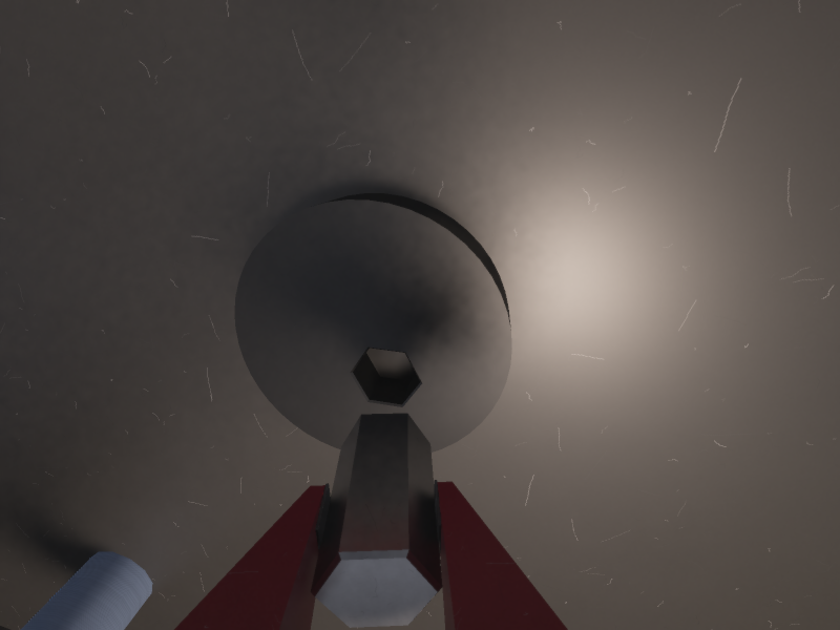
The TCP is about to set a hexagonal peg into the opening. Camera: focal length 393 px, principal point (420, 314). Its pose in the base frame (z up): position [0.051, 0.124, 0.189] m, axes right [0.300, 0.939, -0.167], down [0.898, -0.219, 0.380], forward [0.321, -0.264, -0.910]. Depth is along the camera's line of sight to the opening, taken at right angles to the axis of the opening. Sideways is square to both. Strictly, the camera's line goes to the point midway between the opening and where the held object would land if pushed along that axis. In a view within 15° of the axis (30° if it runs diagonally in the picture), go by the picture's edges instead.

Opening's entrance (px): (385, 378)
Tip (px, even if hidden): (386, 442)
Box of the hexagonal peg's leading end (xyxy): [347, 413, 424, 470]
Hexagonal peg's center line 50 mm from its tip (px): (377, 573)
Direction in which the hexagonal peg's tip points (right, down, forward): [-0.03, -0.40, 0.92]
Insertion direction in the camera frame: [0.17, -0.38, 0.91]
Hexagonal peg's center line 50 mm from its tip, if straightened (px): (340, 569)
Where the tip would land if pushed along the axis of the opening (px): (409, 380)
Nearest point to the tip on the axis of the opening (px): (357, 439)
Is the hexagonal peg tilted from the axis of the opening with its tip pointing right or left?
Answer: Left
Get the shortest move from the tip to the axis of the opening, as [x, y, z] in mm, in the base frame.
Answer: [-3.5, -11.1, 0.0]
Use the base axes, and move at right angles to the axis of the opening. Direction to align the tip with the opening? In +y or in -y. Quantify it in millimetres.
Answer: -y, 11 mm
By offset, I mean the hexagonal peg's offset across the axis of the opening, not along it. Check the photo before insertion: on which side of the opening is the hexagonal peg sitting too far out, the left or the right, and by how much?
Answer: The right, 11 mm
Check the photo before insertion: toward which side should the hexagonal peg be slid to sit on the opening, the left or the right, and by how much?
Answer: The left, 11 mm
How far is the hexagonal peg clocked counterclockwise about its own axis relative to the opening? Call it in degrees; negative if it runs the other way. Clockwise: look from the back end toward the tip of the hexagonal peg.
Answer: 4
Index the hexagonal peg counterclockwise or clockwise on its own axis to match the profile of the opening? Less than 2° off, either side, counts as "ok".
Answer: Clockwise
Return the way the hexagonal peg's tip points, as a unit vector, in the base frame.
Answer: [-0.07, -0.19, -0.98]
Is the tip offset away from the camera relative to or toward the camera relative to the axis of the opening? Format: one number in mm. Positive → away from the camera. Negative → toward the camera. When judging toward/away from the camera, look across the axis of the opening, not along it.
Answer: -4
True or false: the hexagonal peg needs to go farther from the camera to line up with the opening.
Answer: True
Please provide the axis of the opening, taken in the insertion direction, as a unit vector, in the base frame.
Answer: [0.00, 0.00, -1.00]
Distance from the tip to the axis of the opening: 12 mm
